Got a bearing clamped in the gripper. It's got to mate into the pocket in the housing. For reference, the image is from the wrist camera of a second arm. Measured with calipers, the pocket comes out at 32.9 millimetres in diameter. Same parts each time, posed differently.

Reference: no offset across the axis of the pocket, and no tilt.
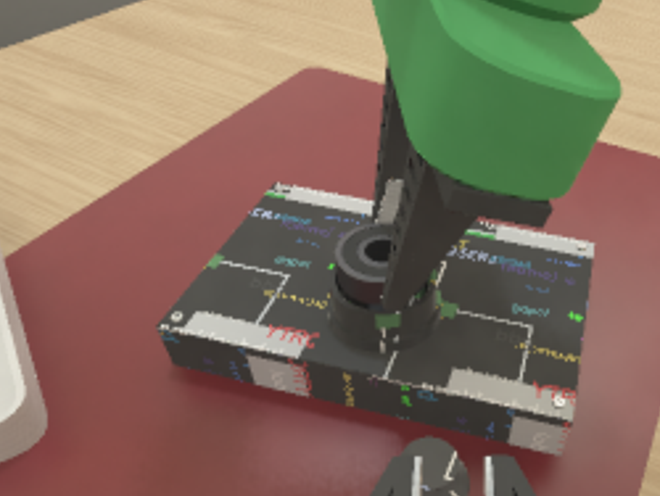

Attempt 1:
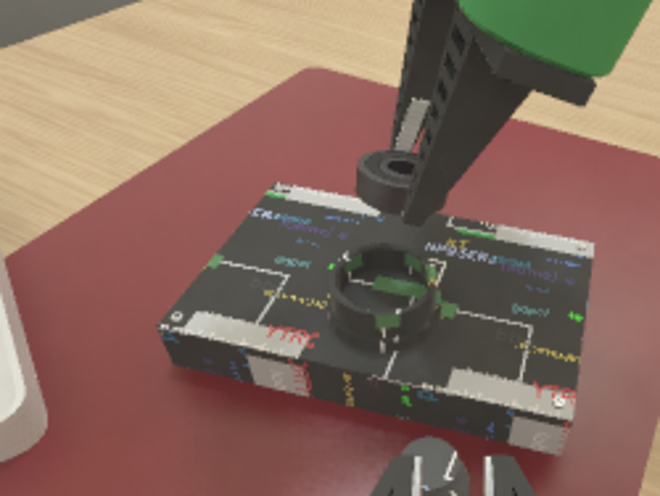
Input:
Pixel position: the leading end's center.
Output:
(401, 195)

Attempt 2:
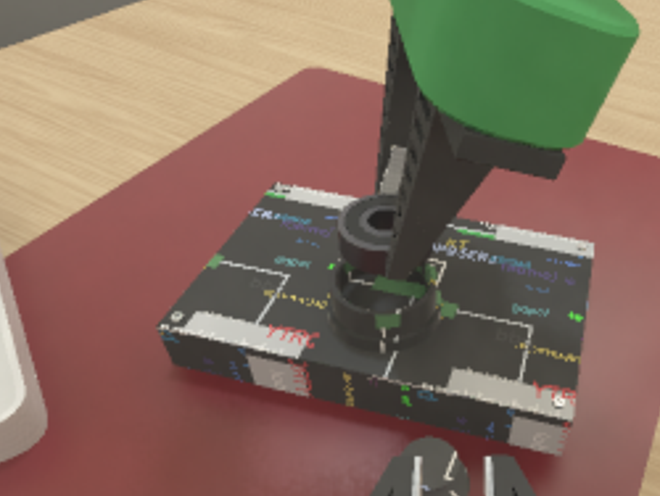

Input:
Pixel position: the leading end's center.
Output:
(386, 244)

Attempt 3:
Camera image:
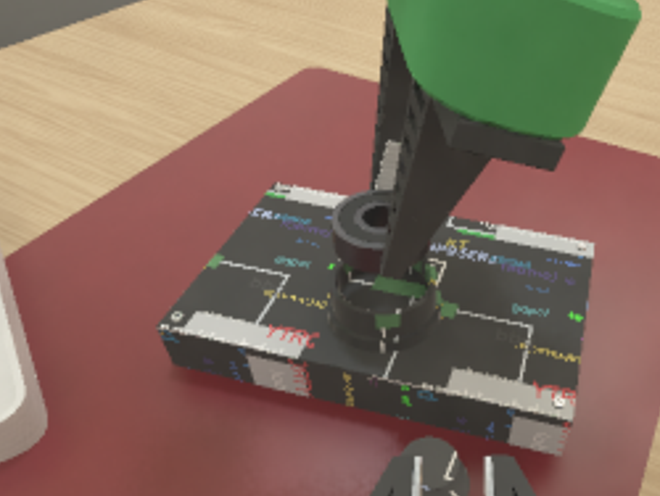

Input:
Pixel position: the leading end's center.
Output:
(382, 241)
